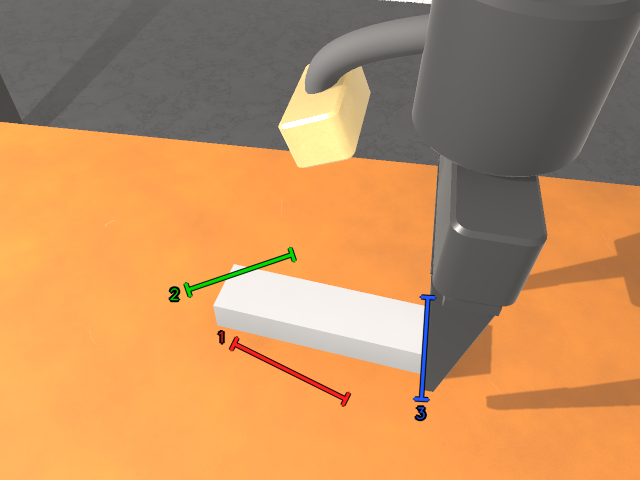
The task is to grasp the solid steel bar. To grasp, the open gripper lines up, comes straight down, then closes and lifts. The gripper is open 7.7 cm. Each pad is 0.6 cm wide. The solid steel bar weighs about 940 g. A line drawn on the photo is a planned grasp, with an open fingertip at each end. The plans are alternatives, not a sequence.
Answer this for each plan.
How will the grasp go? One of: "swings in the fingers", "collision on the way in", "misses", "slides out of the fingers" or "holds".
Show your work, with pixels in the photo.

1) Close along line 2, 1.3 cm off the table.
Open fingertips: [188, 289] and [292, 254]
Way in: clear.
The fingers overlap it by 0.9 cm from their tips.
They meet a corner or a slope.
That's too steep for friction to hold.
Answer: slides out of the fingers

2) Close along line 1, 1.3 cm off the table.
Open fingertips: [234, 343] and [345, 399]
Way in: clear.
Between the pads: nothing. They close 1.6 cm to the side of it.
Answer: misses
